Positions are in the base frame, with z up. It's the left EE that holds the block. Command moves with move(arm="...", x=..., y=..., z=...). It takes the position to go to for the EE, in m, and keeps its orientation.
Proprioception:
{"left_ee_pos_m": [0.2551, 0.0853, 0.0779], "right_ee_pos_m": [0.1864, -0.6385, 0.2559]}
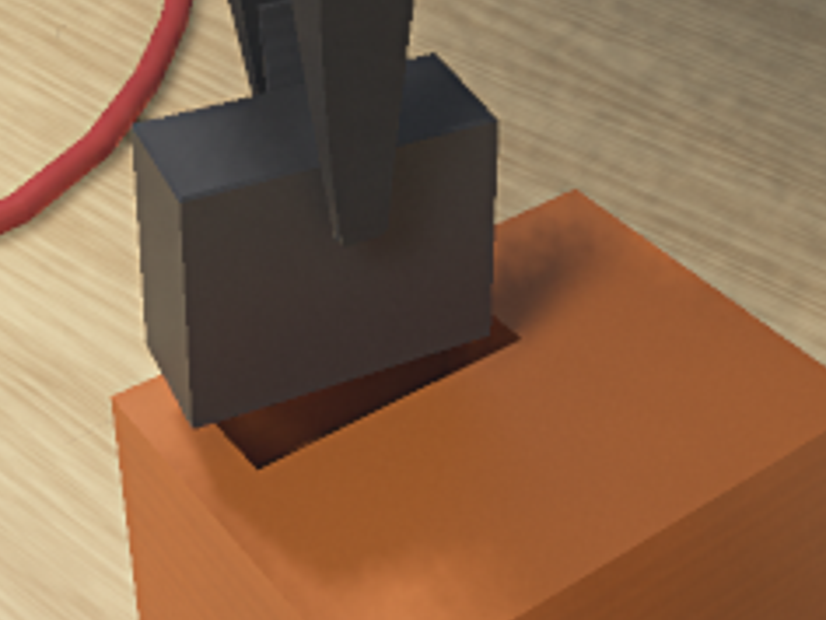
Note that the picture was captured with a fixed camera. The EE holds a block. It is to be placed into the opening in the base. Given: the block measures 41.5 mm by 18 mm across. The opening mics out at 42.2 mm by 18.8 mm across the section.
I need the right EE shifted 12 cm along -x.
move(arm="right", x=0.0664, y=-0.6385, z=0.2559)
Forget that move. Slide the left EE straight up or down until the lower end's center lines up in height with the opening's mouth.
move(arm="left", x=0.2551, y=0.0853, z=0.0707)
